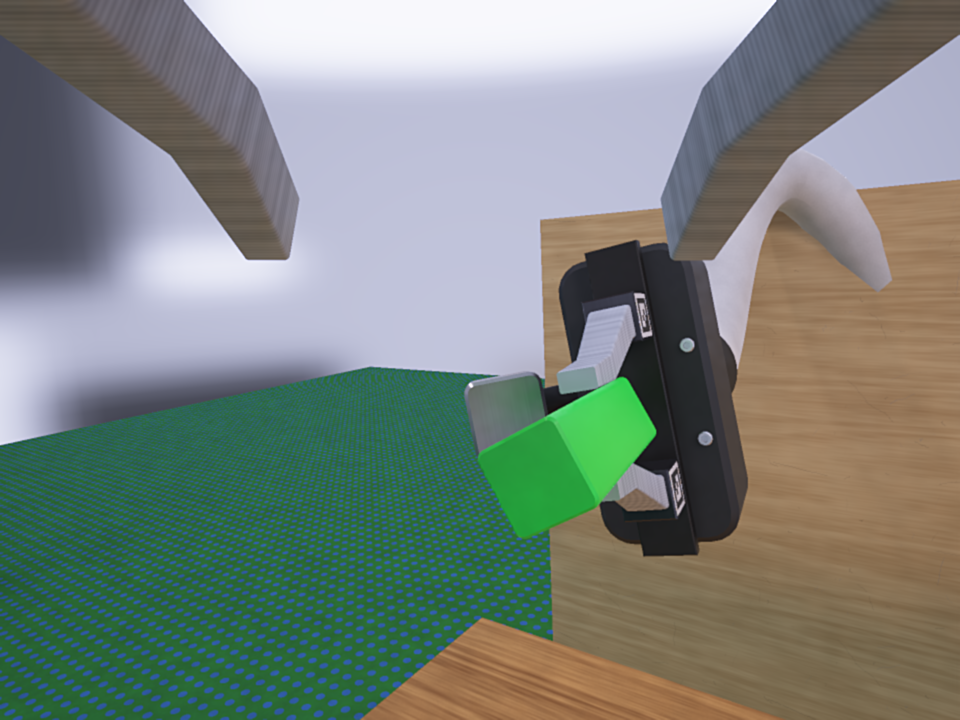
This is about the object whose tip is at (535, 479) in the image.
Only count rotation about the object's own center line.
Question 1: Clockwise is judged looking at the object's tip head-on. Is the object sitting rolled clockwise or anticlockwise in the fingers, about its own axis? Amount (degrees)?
Anticlockwise, 19 deg

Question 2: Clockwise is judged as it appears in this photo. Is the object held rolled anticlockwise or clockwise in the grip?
Anticlockwise

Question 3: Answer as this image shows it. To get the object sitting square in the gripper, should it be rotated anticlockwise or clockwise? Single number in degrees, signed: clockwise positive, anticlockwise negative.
19
